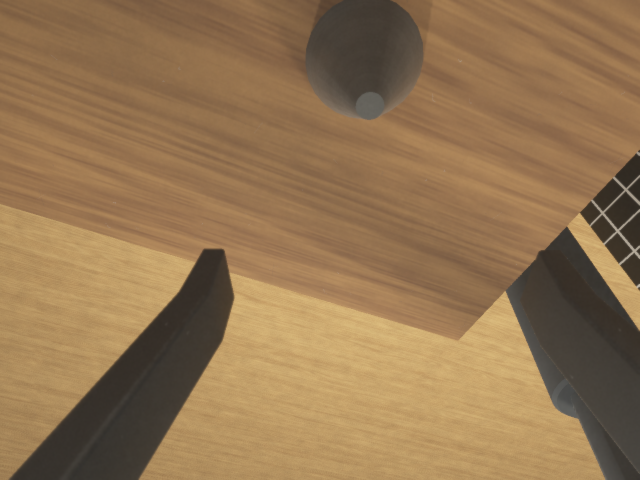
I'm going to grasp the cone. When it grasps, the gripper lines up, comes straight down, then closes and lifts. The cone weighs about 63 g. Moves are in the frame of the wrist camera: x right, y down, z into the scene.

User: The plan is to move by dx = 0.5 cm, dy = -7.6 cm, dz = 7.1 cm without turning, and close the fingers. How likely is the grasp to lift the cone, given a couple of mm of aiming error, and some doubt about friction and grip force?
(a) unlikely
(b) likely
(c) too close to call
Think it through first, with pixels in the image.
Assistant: Open fingertips: [275, 91] and [461, 88]
Their height above the table: 3.8 cm
Way in: clear.
The fingers overlap it by 2.2 cm from their tips.
Width at the pads: 2.8 cm
Once gripped, the pads press on it about 20° from head-on.
Weight: about 63 g
Center of mass: [365, 73], 0.1 cm horizontally from the middle of where it's gripped
The pads can hold that.
Answer: b

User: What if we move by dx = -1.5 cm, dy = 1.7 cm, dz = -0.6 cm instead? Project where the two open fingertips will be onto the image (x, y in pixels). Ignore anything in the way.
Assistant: [170, 340] and [482, 345]

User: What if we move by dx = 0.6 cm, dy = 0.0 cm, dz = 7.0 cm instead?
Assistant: [276, 262] and [463, 263]

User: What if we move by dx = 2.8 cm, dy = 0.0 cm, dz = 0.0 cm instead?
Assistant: [329, 275] and [631, 277]

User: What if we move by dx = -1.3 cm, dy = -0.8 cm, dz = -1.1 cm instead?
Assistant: [170, 246] and [499, 248]
